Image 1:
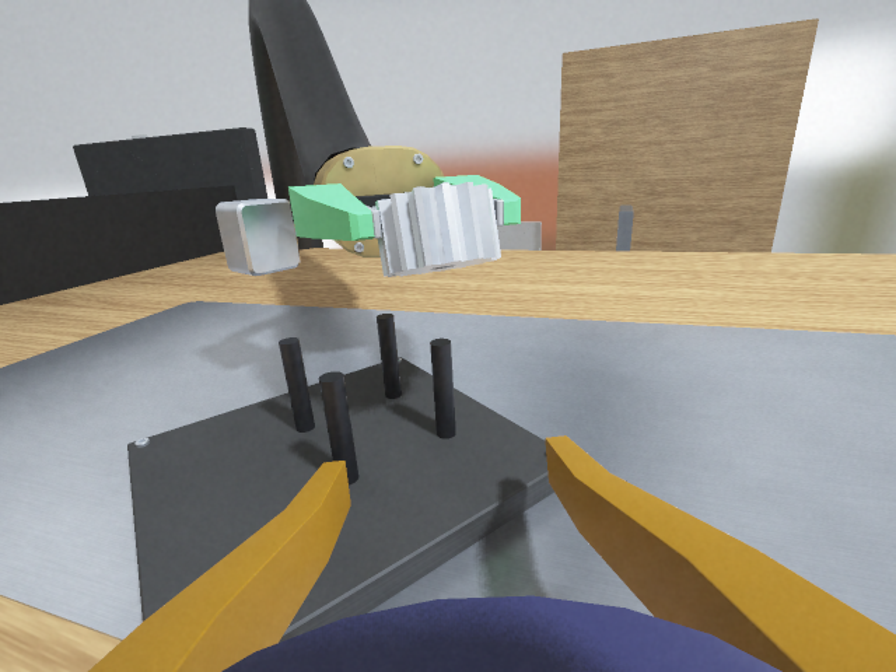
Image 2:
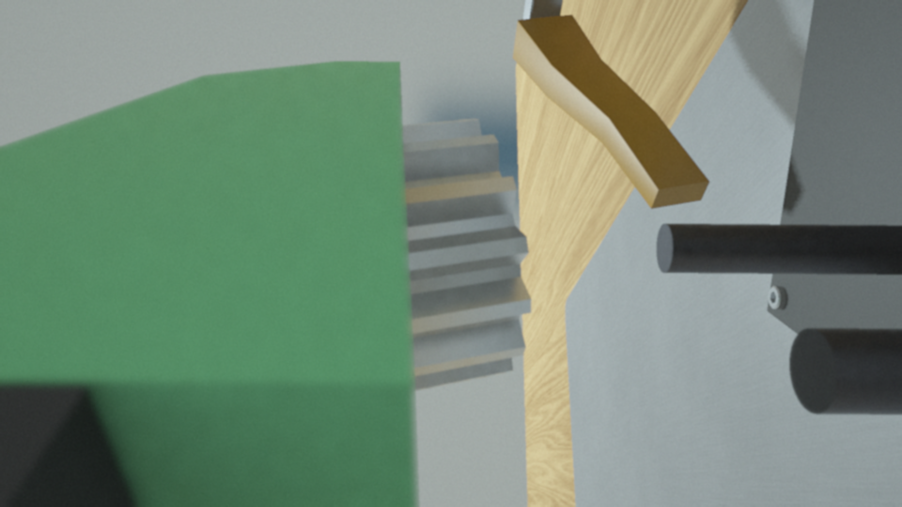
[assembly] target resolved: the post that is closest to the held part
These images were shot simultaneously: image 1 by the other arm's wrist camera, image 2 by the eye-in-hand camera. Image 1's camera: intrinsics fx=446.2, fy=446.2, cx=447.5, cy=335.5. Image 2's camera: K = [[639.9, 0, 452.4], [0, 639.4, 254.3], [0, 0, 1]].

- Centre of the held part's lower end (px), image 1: (442, 267)
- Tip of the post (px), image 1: (440, 342)
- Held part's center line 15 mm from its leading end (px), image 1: (435, 223)
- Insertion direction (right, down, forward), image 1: [0.05, 0.93, 0.36]
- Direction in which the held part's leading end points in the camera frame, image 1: [0.15, 0.98, 0.09]
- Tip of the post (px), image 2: (664, 248)
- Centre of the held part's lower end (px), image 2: (482, 246)
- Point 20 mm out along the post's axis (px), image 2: (536, 247)
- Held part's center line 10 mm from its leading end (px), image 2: (422, 255)
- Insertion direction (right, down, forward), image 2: [1.00, 0.01, 0.00]
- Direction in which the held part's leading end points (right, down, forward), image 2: [0.96, -0.14, 0.25]
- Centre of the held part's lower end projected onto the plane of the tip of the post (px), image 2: (657, 248)
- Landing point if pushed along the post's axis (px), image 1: (446, 343)

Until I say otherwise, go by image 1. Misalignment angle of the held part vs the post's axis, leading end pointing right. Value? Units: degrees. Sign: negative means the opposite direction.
5

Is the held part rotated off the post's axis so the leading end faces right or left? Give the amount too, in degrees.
5 degrees right

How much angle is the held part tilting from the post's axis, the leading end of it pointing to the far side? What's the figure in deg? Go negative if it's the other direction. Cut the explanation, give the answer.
-16

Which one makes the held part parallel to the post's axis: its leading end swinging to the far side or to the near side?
Far side

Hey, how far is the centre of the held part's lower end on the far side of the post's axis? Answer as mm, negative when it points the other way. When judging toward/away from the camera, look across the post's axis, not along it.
-2

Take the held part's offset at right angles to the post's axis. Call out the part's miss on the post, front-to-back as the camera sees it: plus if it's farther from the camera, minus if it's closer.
-2 mm

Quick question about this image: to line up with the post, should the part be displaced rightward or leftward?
It should be displaced leftward.

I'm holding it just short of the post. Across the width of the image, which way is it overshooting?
To the right.

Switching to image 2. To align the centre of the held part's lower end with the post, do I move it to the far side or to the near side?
Near side
